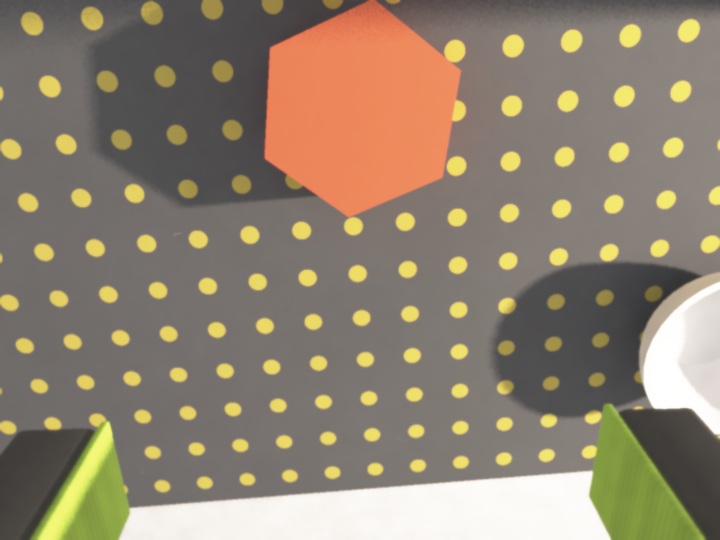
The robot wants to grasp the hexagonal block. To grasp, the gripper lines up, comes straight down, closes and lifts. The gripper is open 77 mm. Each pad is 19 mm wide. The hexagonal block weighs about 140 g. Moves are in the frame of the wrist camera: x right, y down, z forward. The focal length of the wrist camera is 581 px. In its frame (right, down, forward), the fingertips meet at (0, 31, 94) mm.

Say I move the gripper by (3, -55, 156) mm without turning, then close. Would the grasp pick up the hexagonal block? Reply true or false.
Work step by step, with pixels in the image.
Open fingertips: (276, 215) and (454, 210)
Their height above the table: 23 mm
Way in: clear.
The fingers overlap it by 12 mm from their tips.
They meet a corner or a slope.
That's too steep for friction to hold.
Answer: false
